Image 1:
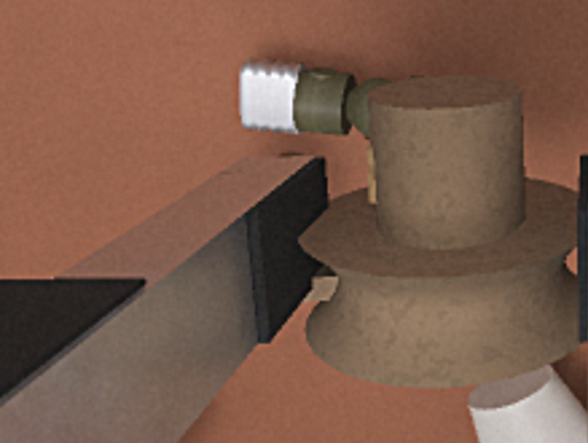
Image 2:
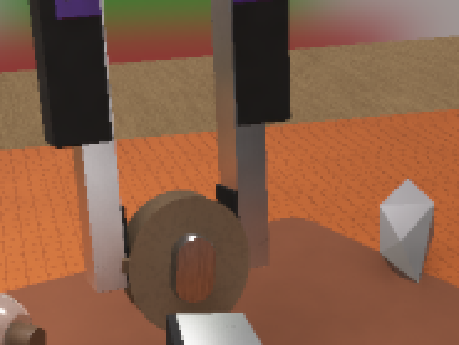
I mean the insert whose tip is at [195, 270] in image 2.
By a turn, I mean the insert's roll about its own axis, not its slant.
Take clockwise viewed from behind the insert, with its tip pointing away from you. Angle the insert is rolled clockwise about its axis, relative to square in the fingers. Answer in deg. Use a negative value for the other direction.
-7
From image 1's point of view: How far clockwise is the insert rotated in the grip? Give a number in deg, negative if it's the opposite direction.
-7
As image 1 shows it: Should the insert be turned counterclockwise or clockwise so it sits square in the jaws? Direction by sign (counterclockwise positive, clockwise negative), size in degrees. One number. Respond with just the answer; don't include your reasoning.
-7
